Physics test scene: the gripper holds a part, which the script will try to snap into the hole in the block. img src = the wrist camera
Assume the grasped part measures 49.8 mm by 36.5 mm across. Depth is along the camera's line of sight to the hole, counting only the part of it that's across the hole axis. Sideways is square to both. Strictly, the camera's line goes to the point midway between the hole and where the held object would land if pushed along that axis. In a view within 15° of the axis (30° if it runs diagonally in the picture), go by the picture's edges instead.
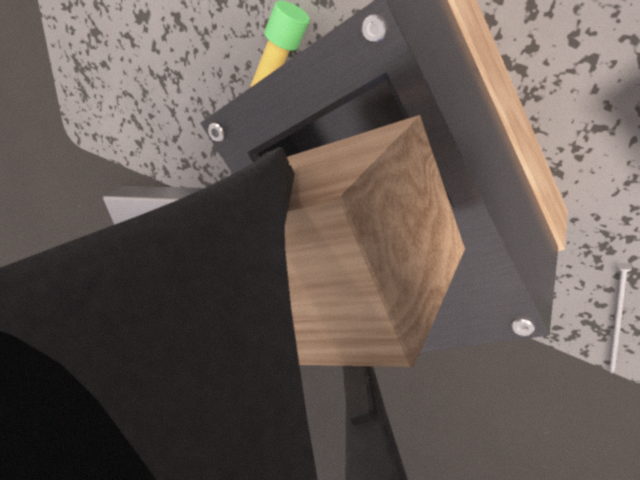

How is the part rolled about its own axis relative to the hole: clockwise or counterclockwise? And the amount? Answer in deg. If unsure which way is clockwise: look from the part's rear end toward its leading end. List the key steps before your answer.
Across its leading end, its midline runs from (333, 144) to (380, 257)
Matched to the hole, that would run from (326, 147) to (387, 256)
So it's rolled about 8° clockwise
=> clockwise, 8 deg
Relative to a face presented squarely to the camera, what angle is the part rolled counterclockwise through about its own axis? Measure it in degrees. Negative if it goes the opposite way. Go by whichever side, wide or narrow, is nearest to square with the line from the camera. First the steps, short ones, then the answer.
Across its leading end, its midline runs from (333, 144) to (380, 257)
Square to the camera, that would run from (310, 161) to (405, 246)
So it's rolled about 31° clockwise
=> -31
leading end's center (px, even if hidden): (357, 203)
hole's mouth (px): (342, 178)
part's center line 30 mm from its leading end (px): (306, 260)
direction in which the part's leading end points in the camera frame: [0.45, -0.50, 0.74]
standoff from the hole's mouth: 11.5 mm
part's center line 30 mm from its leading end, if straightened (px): (308, 261)
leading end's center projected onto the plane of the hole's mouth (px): (372, 186)
